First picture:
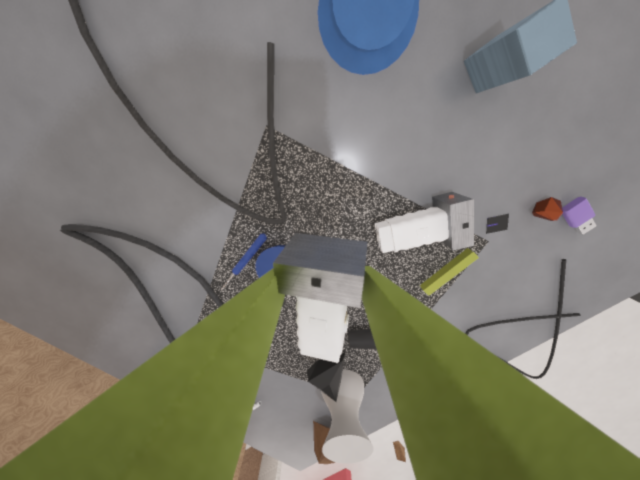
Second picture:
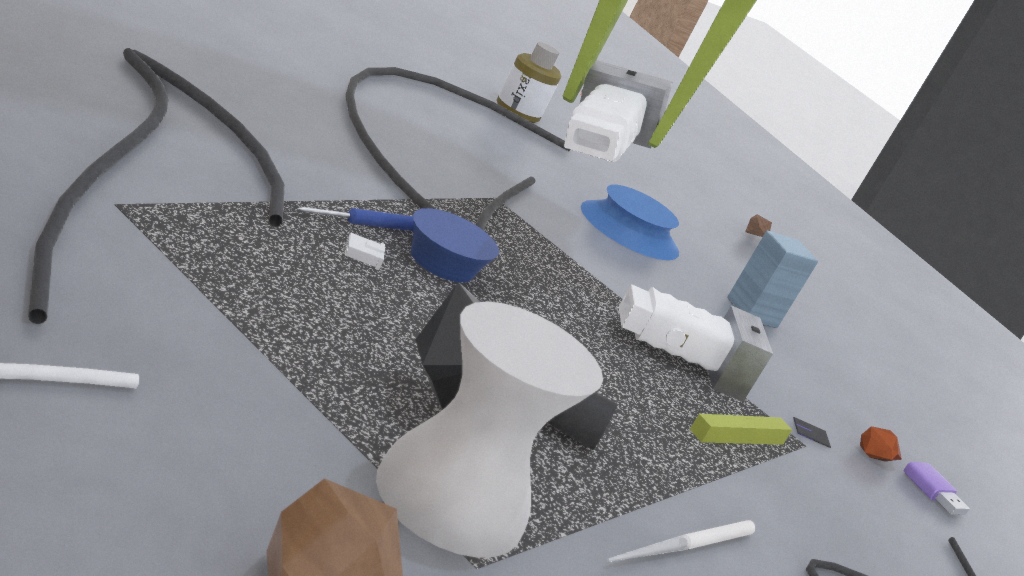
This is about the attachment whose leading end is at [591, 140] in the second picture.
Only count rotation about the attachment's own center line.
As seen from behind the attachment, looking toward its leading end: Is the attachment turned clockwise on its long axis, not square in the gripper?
Yes
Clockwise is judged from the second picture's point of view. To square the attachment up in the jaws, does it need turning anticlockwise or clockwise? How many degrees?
13 deg clockwise
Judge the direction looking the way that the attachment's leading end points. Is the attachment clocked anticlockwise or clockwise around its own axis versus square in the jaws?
Clockwise
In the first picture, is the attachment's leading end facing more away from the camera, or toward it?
Away
